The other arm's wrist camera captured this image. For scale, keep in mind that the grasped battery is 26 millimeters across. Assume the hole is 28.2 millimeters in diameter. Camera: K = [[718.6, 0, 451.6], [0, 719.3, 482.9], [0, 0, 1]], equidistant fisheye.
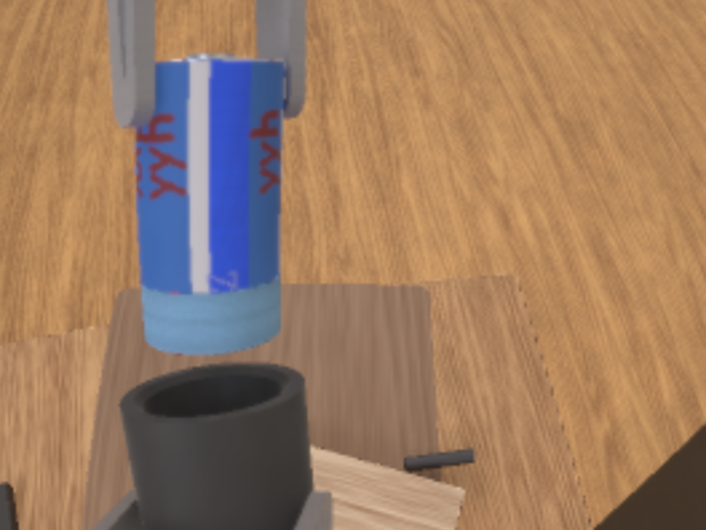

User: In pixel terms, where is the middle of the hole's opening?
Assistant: (211, 389)

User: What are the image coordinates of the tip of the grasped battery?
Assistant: (213, 331)

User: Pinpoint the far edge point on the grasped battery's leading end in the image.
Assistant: (211, 311)

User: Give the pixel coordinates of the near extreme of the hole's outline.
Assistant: (214, 412)

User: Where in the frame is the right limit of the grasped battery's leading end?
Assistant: (280, 326)

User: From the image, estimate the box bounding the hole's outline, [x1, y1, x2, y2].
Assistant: [142, 368, 282, 414]

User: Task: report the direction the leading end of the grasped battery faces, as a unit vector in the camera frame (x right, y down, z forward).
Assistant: [-0.08, 0.86, 0.51]

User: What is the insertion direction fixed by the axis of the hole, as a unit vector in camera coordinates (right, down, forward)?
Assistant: [0.00, 0.90, 0.43]

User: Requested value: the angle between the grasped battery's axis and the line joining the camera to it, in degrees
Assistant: 71 degrees

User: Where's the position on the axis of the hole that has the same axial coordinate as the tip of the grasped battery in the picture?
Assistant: (205, 330)

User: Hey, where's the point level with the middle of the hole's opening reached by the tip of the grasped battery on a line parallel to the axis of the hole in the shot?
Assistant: (219, 390)

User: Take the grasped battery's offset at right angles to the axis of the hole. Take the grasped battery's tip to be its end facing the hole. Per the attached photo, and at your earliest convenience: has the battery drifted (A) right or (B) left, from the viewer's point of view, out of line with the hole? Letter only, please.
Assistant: A

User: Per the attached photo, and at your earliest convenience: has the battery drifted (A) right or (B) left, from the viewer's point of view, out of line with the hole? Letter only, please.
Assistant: A

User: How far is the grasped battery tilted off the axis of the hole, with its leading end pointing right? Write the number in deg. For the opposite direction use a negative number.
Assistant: -3

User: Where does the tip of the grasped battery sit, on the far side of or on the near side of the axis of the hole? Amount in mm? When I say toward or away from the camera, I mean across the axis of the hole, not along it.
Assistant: near side, 1.8 mm

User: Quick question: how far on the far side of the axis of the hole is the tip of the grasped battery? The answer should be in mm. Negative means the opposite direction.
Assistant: -1.8

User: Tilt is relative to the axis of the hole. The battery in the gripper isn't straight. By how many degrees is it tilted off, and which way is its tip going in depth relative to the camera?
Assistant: 6°, tip away from the camera

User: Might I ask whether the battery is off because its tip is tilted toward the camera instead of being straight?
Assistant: No
